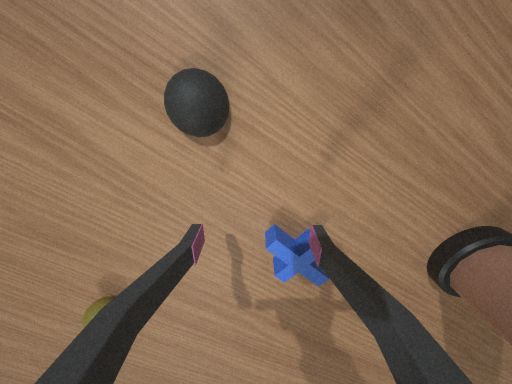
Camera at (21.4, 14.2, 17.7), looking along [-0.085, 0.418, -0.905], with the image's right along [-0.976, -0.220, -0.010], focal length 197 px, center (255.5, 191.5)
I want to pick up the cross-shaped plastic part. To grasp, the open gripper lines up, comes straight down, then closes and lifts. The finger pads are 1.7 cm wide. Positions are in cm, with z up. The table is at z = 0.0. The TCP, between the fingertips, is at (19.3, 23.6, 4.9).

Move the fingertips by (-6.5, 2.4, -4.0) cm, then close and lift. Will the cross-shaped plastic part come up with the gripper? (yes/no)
no

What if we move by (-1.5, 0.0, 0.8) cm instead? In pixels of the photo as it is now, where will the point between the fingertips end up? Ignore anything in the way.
(276, 243)

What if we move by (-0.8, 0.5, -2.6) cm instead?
(264, 222)

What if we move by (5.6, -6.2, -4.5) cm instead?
(209, 129)
